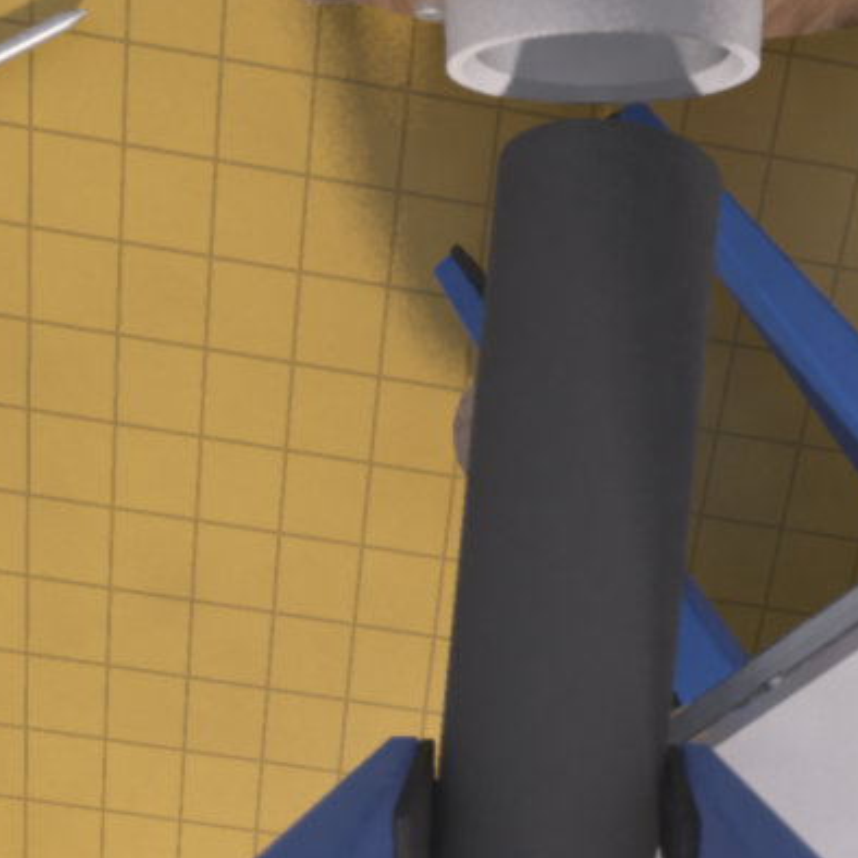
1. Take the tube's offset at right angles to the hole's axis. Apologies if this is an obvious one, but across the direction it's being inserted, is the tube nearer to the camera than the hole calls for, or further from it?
further

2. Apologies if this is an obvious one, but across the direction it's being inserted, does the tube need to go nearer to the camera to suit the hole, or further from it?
nearer

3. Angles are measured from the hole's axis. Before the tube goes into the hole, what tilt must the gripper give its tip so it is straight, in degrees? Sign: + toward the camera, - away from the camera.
+18.2°

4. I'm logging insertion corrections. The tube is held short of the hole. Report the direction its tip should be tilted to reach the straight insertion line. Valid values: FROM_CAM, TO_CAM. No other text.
TO_CAM

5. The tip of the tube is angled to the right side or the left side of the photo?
It is angled to the right side.

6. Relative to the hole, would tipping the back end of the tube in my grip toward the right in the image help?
Yes

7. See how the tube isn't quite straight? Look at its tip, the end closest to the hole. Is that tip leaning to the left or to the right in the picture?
Right

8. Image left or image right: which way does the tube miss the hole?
Image right
